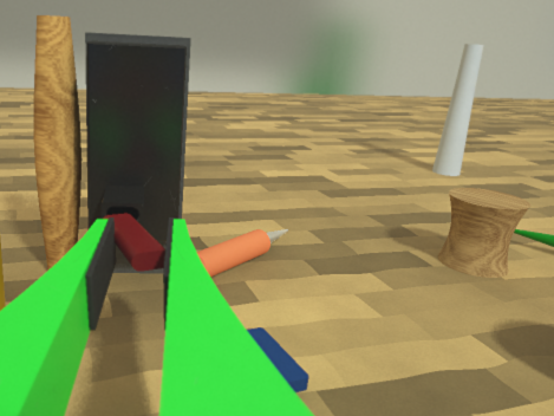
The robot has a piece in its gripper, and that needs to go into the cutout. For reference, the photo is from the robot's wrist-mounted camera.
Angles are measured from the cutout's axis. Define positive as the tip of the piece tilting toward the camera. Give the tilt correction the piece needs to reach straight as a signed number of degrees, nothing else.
8
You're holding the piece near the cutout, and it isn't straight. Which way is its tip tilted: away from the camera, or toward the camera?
away
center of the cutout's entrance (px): (122, 215)
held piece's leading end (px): (117, 221)
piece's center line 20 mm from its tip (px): (131, 237)
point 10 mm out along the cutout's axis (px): (121, 225)
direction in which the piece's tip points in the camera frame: [-0.33, -0.24, 0.91]
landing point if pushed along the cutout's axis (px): (118, 215)
